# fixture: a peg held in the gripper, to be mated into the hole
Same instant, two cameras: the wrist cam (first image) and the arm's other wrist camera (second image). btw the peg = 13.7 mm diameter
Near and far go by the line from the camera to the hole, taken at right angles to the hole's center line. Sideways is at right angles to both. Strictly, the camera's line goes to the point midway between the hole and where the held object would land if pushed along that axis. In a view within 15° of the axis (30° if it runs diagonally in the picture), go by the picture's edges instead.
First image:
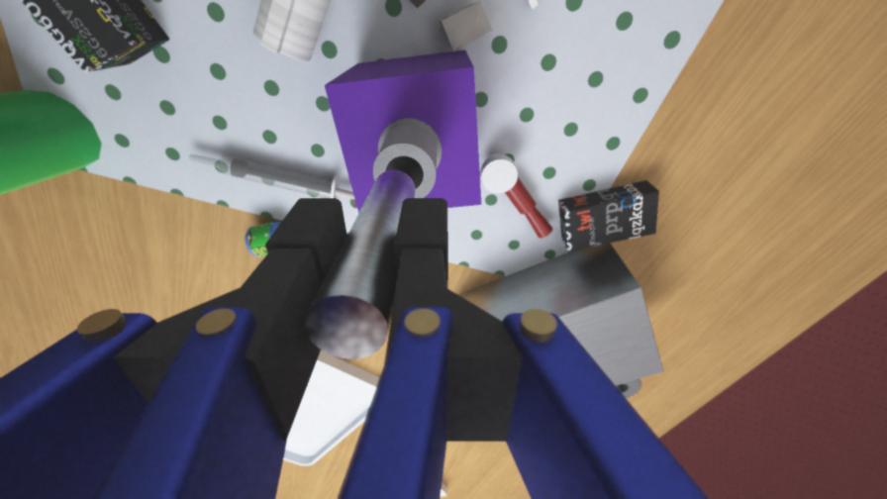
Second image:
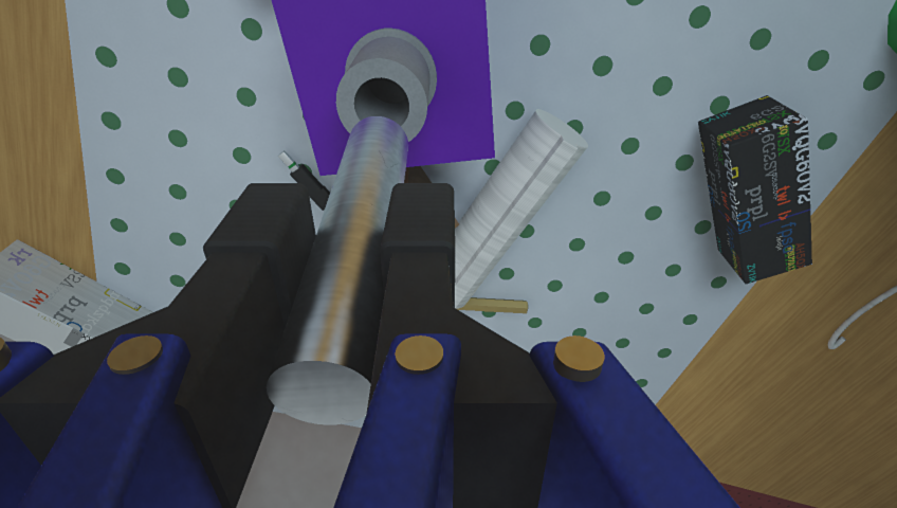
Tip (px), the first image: (394, 190)
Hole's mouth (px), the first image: (404, 174)
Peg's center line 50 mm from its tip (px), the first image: (366, 271)
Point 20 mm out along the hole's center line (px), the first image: (399, 197)
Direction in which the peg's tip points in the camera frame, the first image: [0.00, -0.48, 0.88]
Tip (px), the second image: (379, 144)
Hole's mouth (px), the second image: (381, 105)
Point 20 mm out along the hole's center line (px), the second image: (372, 134)
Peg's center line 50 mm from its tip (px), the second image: (344, 295)
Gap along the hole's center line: 19.7 mm
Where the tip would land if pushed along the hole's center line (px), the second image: (387, 115)
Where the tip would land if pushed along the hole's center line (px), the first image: (400, 168)
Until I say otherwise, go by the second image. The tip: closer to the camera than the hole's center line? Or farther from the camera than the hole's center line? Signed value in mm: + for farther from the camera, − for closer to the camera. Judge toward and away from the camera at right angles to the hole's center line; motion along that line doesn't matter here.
+1.9
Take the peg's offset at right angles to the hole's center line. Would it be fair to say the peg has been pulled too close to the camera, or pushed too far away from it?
pushed
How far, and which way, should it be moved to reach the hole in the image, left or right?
2.1 mm left
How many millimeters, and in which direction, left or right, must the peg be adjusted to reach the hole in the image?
2.1 mm, left
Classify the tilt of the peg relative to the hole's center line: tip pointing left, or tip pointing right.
Left
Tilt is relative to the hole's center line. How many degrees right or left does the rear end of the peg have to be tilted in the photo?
2° left.
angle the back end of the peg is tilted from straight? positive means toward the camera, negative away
-5°
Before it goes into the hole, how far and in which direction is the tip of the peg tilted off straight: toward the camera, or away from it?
5° toward the camera
